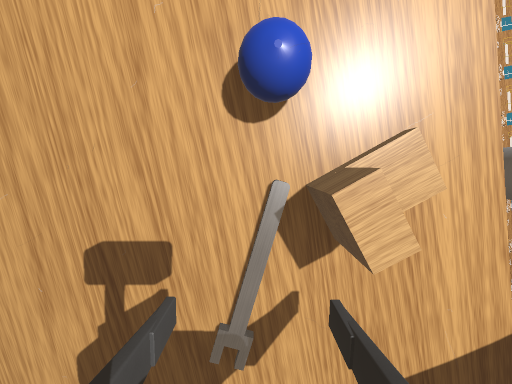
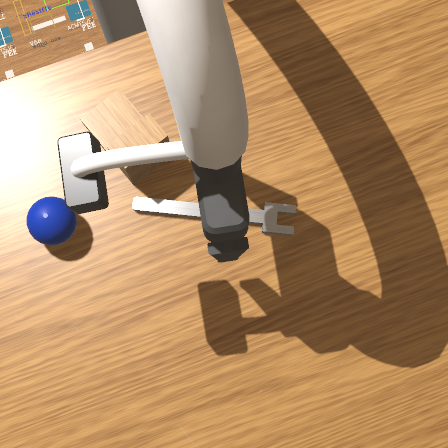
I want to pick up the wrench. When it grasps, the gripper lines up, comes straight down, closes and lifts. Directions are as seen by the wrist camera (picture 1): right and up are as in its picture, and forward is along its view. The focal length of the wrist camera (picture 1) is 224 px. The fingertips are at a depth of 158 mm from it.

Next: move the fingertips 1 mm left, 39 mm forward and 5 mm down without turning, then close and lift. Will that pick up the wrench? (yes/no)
yes
